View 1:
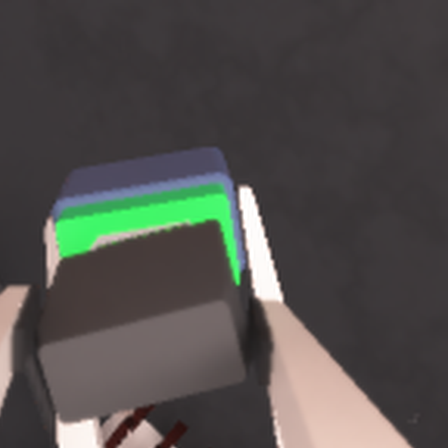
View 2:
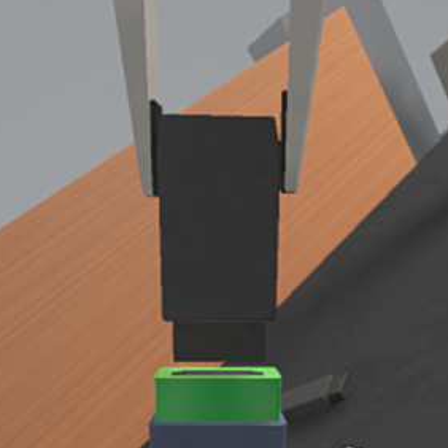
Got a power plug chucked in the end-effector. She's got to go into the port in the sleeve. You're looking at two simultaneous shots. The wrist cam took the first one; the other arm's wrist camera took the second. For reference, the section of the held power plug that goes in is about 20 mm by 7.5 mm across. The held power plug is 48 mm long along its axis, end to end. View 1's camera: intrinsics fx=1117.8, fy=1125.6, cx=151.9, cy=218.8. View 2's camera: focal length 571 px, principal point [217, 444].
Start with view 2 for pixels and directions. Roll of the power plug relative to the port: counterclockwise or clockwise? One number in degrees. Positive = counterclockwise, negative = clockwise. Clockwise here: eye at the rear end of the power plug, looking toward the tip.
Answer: 5
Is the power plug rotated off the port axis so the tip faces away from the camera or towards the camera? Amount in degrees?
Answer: 0°
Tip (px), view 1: [148, 257]
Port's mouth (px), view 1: [148, 253]
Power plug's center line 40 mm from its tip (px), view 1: [143, 341]
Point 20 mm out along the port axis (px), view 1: [146, 289]
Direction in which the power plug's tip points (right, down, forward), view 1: [0.01, -0.22, 0.98]
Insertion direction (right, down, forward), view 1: [0.01, -0.22, 0.98]
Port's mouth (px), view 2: [217, 372]
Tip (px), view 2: [217, 359]
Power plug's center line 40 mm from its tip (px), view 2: [217, 163]
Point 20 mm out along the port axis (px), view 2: [217, 279]
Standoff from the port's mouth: 0.28 cm
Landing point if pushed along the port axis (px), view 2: [217, 372]
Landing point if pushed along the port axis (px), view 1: [148, 252]
